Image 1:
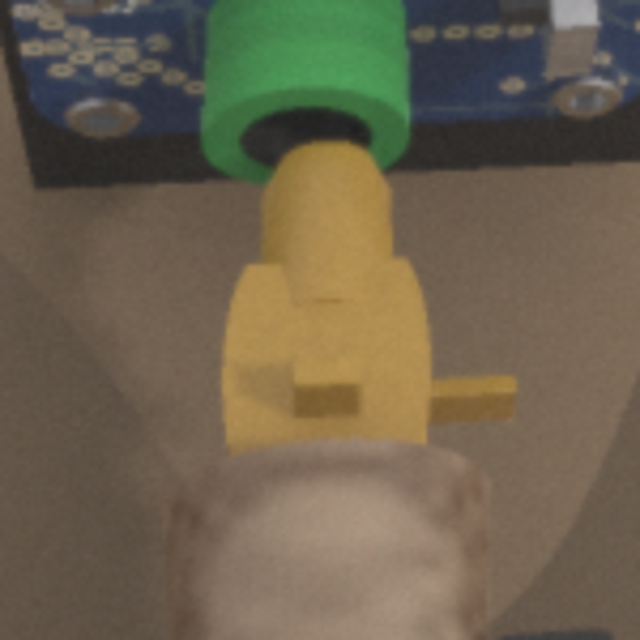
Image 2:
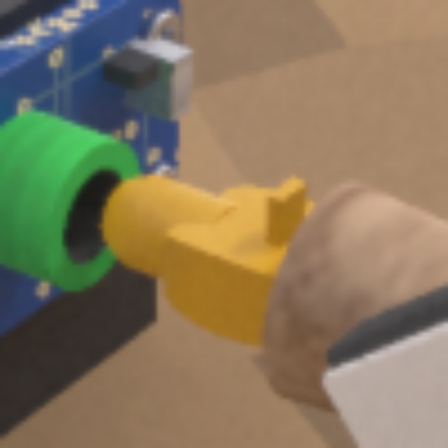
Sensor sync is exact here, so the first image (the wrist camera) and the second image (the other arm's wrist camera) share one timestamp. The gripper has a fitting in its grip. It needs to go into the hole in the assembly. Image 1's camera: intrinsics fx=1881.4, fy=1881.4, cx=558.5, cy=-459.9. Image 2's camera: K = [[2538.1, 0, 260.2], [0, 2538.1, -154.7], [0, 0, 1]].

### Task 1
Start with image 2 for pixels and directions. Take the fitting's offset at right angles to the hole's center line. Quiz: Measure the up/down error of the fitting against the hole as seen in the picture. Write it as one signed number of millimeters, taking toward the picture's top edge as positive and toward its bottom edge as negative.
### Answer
+1.2 mm
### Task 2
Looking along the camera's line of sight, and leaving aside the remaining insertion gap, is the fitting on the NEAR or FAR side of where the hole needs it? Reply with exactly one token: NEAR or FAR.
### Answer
FAR
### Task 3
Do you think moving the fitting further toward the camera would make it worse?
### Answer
No
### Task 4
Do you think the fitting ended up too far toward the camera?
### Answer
No
